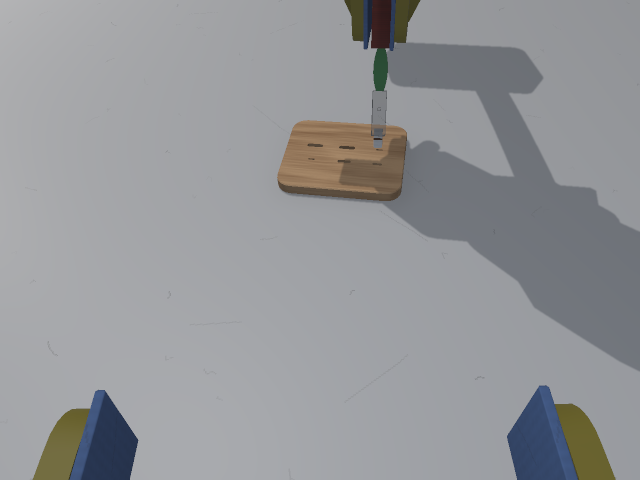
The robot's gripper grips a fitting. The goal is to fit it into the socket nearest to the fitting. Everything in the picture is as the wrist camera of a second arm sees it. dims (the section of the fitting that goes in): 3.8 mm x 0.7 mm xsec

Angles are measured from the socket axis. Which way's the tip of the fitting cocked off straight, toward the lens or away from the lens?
Toward
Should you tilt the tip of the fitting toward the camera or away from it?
away
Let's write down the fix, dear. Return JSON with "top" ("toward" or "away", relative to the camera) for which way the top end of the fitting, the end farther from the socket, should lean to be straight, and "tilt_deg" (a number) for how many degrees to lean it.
{"top": "toward", "tilt_deg": 30}
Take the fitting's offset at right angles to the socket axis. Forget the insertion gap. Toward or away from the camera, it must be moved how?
Toward the camera
